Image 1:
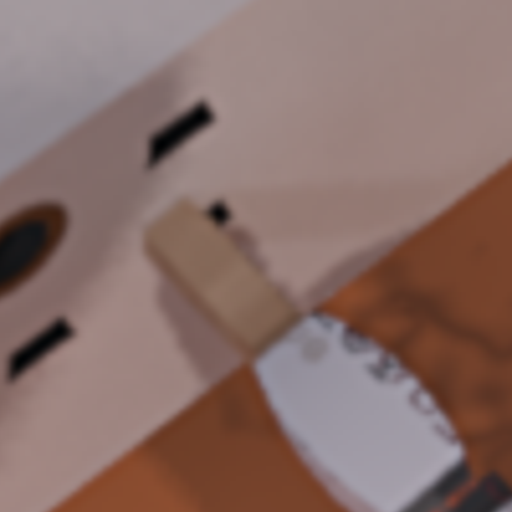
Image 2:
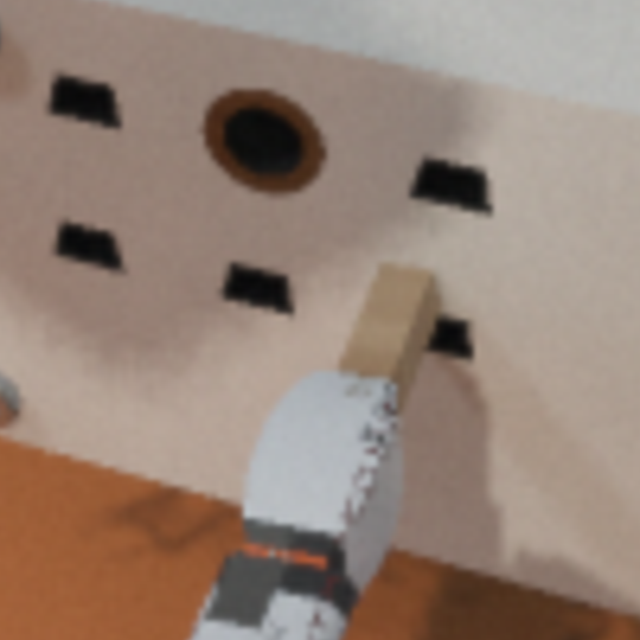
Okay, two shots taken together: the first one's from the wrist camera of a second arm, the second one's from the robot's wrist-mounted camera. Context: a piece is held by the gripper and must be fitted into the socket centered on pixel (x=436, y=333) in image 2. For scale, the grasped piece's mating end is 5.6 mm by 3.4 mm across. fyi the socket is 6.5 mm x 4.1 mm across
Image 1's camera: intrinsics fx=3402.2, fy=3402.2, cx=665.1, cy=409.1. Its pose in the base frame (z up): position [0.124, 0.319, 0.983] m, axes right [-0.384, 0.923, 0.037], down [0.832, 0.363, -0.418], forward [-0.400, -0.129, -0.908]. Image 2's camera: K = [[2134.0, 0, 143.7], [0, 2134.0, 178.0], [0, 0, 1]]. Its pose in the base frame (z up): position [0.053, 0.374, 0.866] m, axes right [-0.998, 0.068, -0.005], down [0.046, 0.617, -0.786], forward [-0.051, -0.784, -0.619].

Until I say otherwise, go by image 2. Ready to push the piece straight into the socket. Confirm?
No. Swing the piece's rear end 2.5° towards the camera, pivoting on its tip. Turn it 7.4° clockwise, as seen from its rear end. Shift the piece 3.7 mm right and 4.3 mm away from the camera. Then guide it straight in.
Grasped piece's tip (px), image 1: x=167, y=221
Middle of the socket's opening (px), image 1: x=198, y=229
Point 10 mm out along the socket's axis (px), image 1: x=280, y=316
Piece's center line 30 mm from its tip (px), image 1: x=429, y=497
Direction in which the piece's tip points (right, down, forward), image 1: [-0.68, -0.69, 0.24]
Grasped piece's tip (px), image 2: x=408, y=281
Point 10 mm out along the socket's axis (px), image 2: x=402, y=413
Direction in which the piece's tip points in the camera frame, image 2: [0.35, -0.62, 0.70]
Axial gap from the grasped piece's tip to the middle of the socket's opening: 0.3 mm
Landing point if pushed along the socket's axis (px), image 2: x=409, y=279
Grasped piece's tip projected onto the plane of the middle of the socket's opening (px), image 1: x=164, y=219
